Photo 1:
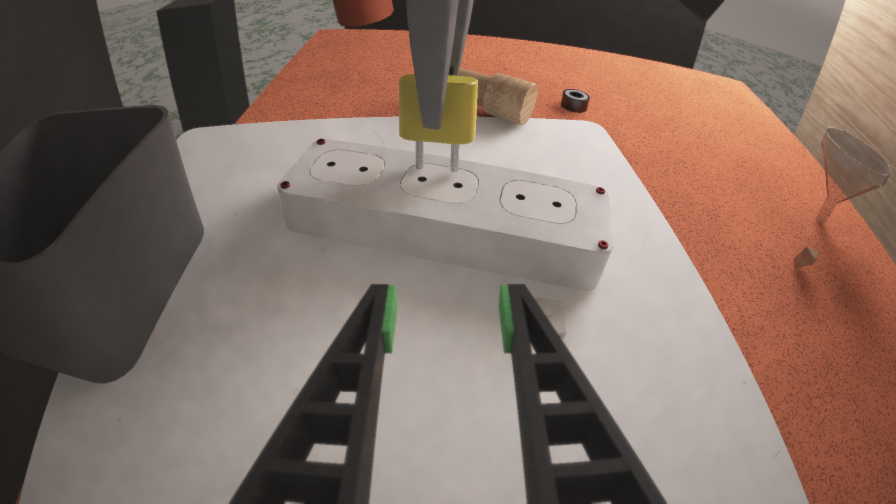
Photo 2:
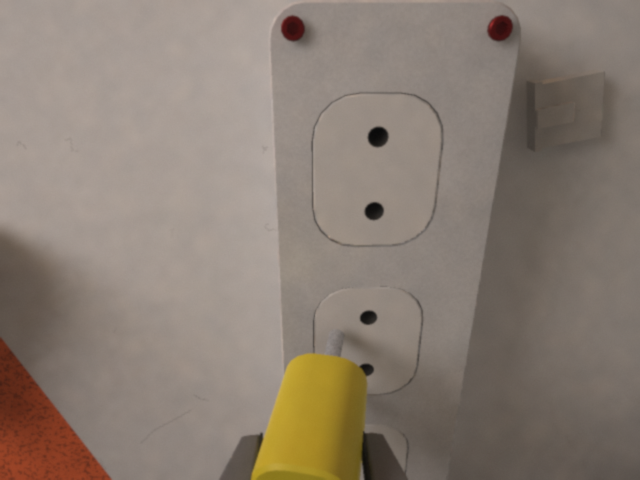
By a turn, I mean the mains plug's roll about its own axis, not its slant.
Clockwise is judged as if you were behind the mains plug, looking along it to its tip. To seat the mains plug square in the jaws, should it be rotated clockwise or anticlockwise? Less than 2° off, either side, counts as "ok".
ok
